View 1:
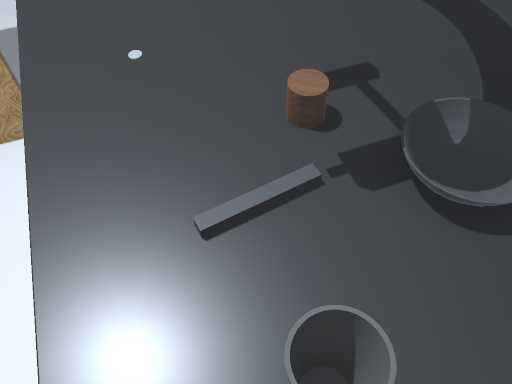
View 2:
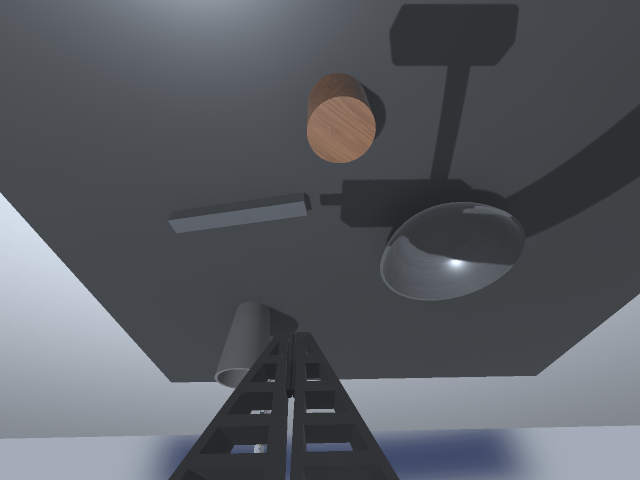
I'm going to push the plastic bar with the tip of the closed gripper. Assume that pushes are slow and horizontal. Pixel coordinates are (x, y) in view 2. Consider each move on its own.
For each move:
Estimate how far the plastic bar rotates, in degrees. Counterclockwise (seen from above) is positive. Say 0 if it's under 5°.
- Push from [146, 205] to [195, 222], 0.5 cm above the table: 17
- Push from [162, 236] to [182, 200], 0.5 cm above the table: -20
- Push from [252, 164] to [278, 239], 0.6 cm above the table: -44
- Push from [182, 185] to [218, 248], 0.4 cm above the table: 44
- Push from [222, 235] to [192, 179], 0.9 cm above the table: -45
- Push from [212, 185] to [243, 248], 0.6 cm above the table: 48
